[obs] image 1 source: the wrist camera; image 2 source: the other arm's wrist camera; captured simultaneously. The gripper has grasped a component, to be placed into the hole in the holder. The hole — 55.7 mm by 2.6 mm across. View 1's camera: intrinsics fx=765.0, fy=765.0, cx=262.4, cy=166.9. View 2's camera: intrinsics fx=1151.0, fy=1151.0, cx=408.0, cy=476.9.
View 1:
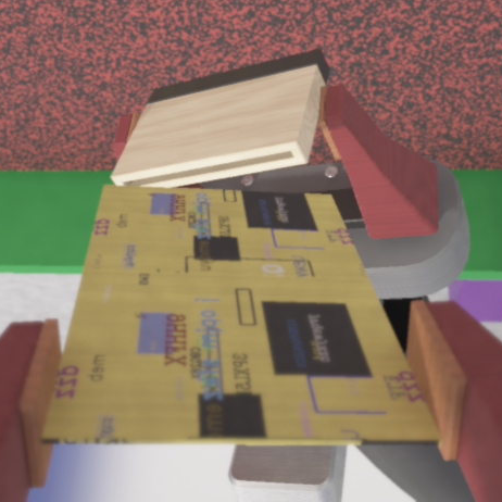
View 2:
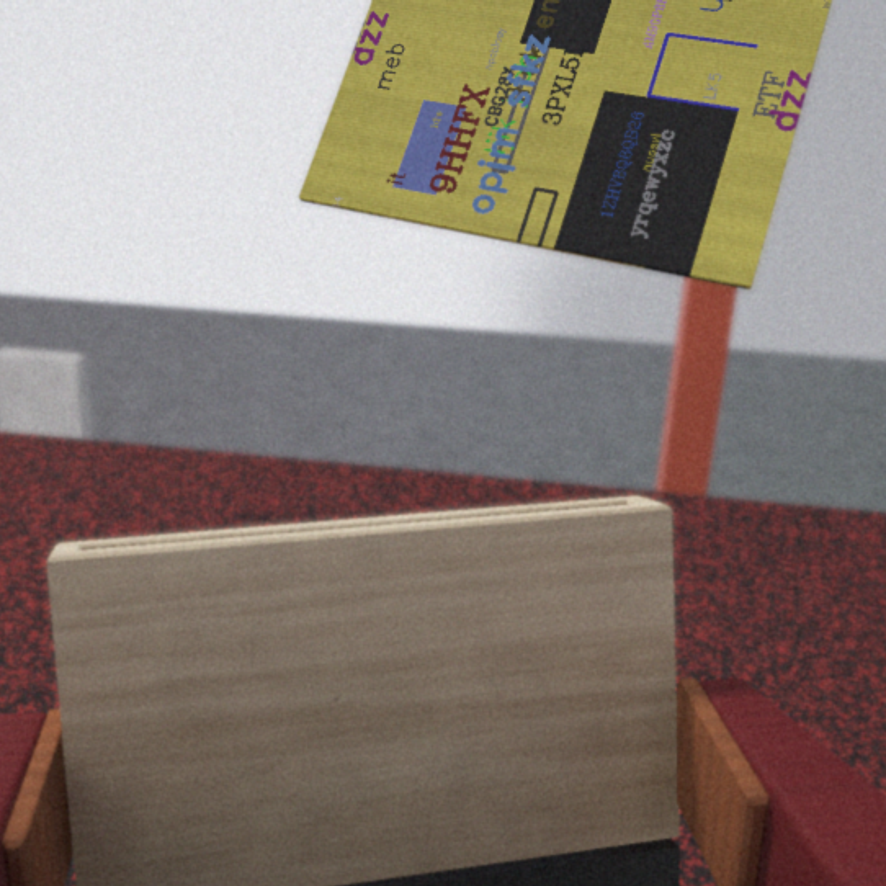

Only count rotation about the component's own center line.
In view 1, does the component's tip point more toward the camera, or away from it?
Away
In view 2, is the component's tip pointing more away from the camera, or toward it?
Toward
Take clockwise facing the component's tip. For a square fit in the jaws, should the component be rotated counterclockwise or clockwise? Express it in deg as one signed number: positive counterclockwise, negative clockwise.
-5
